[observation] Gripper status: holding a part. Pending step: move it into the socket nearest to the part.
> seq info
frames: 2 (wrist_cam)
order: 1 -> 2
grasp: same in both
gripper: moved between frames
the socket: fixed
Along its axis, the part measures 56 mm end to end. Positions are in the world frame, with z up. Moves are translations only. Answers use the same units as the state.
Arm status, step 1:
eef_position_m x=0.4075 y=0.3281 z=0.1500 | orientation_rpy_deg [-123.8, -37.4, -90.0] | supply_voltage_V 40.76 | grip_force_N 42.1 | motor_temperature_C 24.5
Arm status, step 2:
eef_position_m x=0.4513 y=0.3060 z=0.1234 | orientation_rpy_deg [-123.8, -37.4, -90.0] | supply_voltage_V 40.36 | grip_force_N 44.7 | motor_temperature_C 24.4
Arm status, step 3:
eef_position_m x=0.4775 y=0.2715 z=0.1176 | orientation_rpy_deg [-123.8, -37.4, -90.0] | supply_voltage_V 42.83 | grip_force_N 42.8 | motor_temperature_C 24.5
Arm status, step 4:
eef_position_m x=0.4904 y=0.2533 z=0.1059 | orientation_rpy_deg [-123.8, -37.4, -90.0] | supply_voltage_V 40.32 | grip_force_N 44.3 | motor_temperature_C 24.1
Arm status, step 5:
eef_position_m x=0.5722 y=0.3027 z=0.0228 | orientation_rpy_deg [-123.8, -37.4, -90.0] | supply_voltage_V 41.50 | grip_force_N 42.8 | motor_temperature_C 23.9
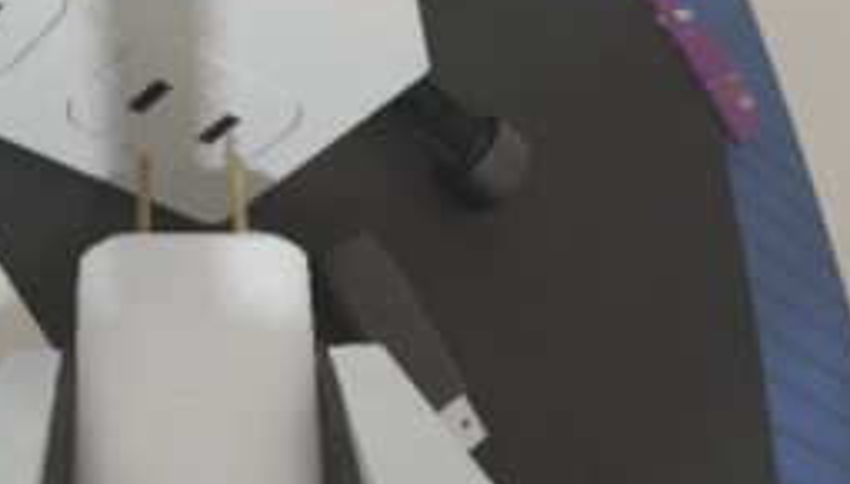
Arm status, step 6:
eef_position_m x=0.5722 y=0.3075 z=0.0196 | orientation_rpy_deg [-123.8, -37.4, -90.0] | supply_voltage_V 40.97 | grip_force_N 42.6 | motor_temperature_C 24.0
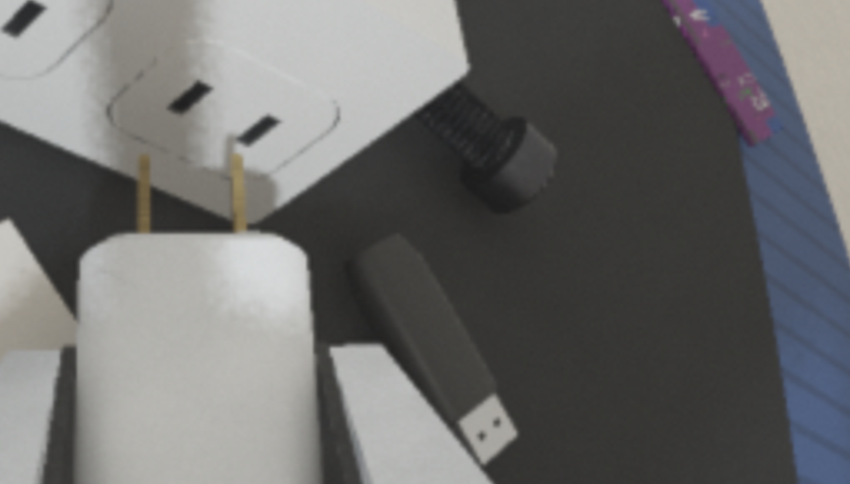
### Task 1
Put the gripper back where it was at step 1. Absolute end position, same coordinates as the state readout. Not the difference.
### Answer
x=0.4075 y=0.3281 z=0.1500
